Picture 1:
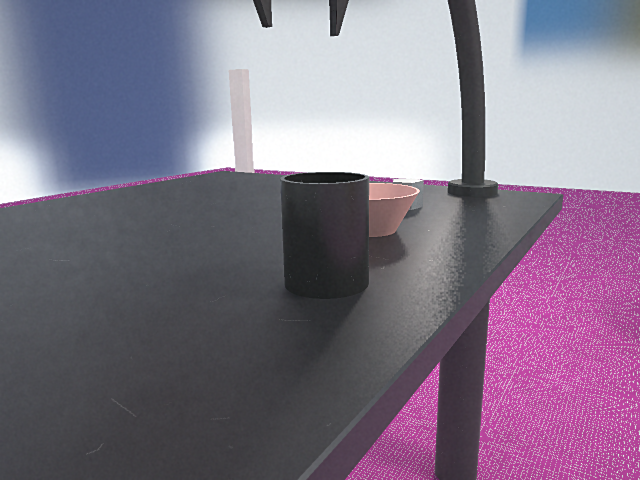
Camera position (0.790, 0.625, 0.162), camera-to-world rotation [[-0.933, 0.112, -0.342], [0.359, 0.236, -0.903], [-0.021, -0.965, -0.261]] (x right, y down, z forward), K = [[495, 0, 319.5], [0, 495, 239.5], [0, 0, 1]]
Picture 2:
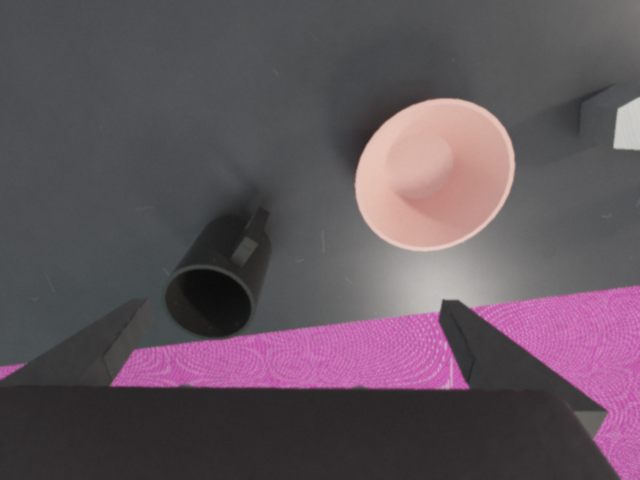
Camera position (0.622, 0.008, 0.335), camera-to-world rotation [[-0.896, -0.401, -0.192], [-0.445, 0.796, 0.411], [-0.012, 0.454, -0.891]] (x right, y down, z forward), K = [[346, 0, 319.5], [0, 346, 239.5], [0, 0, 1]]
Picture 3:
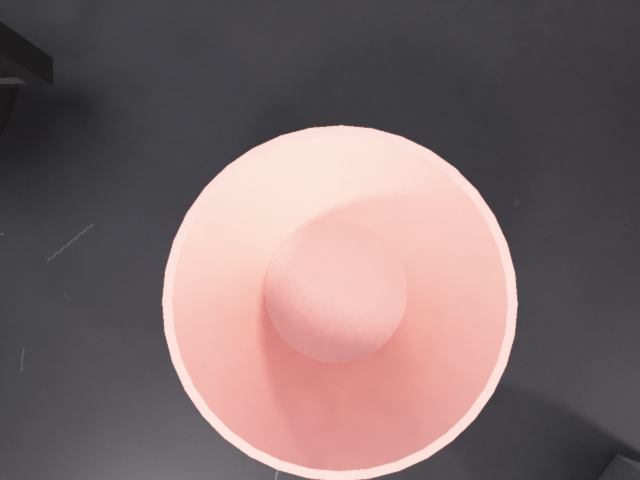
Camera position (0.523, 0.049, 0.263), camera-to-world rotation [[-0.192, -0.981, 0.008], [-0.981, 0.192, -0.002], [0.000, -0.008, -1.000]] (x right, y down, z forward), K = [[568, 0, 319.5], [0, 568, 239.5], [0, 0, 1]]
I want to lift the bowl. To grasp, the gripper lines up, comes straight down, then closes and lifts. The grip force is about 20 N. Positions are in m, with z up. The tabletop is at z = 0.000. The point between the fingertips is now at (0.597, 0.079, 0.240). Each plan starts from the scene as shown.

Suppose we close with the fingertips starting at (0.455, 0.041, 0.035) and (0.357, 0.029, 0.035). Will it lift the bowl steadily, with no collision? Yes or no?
No

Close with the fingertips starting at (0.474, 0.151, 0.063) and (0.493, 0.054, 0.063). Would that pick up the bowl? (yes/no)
no
